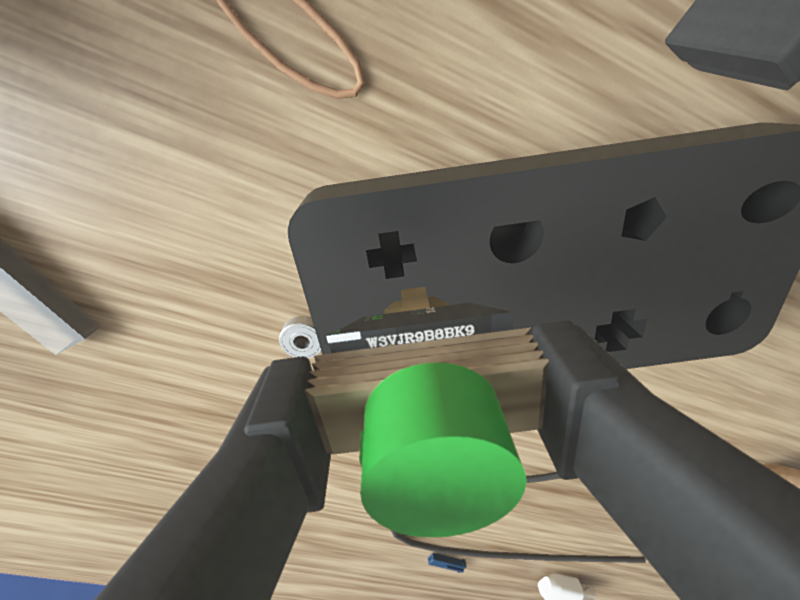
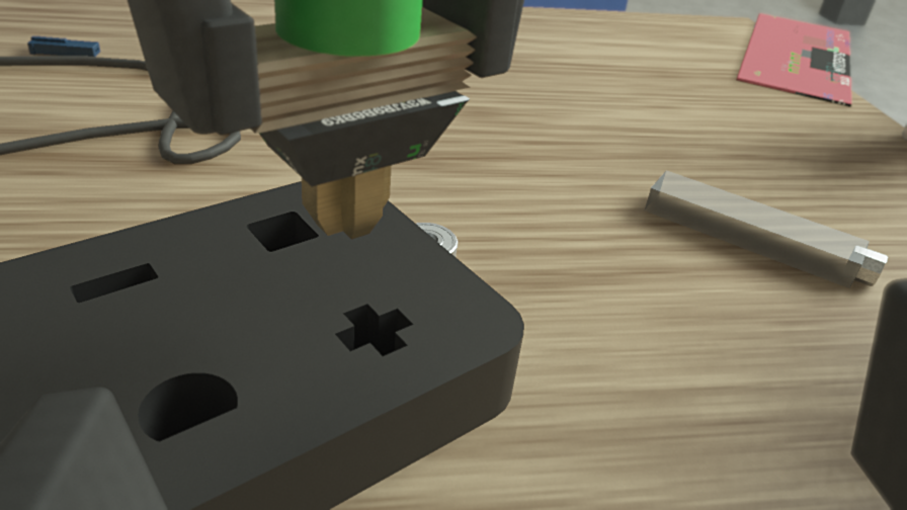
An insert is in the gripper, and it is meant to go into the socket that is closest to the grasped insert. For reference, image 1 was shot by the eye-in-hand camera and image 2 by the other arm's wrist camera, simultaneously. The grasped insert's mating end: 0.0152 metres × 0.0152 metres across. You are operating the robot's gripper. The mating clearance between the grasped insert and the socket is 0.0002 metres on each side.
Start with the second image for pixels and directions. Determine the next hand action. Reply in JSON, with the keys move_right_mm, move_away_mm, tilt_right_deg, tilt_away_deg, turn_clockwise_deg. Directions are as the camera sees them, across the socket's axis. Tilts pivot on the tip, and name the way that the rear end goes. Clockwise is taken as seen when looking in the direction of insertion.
{"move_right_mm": 5.9, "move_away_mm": -0.6, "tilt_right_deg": 0, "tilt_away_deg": 0, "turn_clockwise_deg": 0}
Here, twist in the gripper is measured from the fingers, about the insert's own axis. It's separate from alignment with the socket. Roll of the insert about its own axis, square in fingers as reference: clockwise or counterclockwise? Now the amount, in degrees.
0.0°
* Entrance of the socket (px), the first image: (391, 255)
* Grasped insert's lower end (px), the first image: (414, 305)
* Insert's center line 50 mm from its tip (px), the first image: (442, 487)
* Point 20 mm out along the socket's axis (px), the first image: (394, 284)
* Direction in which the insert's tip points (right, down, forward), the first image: [-0.04, -0.49, 0.87]
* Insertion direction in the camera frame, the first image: [-0.05, -0.49, 0.87]
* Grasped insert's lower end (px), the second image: (346, 223)
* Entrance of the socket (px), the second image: (374, 329)
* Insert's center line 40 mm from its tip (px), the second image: (348, 9)
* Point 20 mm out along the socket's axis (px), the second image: (377, 252)
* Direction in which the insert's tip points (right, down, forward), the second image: [-0.10, 0.81, 0.58]
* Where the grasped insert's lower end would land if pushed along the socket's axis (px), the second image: (346, 326)
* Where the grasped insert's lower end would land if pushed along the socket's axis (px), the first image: (408, 264)
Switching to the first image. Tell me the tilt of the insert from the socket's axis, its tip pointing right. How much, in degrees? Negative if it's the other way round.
0.5
